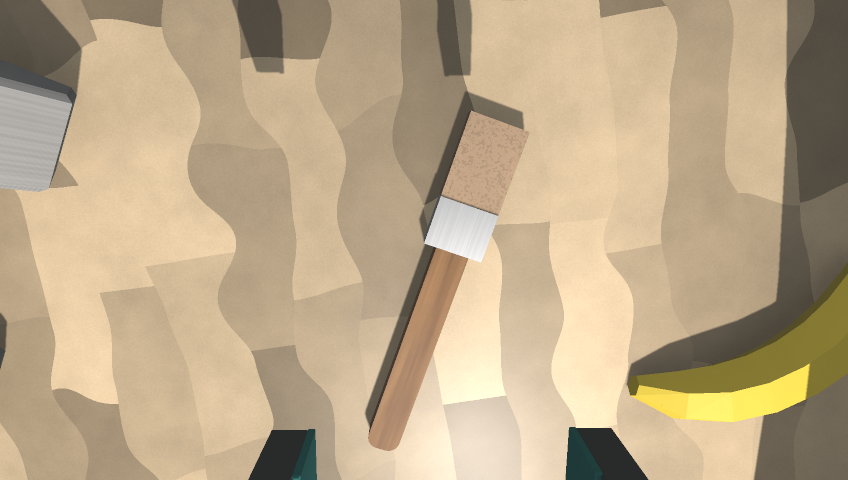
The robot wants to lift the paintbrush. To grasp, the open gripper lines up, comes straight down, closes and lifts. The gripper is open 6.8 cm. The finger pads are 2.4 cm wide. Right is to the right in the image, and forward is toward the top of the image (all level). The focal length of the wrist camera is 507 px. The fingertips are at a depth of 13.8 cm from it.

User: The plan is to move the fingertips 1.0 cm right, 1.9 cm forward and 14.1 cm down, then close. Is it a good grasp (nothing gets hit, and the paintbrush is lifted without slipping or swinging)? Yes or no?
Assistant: Yes

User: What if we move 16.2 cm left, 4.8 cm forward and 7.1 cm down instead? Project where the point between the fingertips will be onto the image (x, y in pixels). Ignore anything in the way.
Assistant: (7, 247)

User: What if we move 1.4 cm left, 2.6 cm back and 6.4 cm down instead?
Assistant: (395, 426)
